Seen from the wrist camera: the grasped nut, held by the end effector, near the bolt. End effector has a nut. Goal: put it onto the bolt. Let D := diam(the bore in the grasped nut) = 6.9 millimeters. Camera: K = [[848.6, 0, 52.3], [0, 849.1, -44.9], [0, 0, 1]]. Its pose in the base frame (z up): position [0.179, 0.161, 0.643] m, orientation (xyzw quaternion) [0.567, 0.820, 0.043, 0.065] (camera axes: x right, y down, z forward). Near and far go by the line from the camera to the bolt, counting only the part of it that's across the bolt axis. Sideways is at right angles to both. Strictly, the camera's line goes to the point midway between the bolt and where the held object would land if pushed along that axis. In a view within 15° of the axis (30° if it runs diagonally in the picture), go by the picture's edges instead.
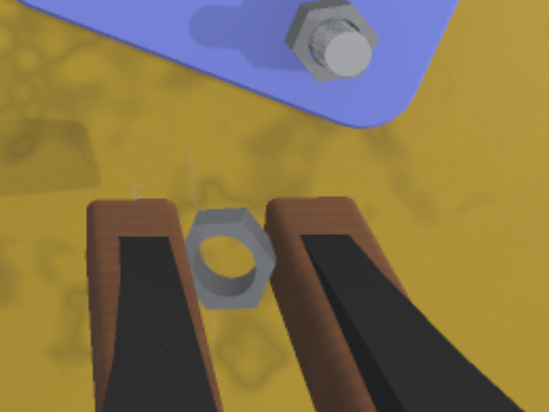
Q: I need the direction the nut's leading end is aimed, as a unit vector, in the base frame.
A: [-0.01, 0.25, -0.97]

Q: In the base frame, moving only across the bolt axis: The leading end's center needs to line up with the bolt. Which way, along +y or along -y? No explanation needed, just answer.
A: +y

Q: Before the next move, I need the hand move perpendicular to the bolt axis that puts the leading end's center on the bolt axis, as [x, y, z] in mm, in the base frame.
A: [-24.9, 6.8, 0.0]

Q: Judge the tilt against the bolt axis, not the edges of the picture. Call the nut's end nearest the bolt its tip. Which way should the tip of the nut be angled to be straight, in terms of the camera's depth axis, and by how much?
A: Toward the camera, 11°

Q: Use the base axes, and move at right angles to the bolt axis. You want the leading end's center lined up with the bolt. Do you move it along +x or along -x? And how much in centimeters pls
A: 2.49 cm -x

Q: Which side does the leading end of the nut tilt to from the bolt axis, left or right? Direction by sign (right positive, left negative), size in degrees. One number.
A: 10

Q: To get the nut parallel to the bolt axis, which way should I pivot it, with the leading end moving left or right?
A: left

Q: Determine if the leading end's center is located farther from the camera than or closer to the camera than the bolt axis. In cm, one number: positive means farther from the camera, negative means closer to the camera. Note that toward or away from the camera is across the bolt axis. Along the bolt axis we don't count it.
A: 1.02

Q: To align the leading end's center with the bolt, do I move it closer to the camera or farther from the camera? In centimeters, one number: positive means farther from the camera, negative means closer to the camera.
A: -1.02

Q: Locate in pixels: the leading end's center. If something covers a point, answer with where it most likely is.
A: (228, 248)

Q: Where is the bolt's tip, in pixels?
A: (347, 54)

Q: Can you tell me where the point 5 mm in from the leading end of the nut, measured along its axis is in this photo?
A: (224, 266)

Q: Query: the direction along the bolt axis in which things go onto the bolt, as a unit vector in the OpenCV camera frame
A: [0.06, -0.14, 0.99]

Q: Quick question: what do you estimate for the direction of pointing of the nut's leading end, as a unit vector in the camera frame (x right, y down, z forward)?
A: [0.30, -0.06, 0.95]

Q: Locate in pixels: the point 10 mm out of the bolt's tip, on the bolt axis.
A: (373, 78)

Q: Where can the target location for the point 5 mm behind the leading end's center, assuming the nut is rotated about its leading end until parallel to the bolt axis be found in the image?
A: (235, 270)

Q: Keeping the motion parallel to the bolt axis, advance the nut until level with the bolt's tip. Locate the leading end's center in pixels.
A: (218, 214)

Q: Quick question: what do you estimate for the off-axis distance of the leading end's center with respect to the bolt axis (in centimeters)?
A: 2.58
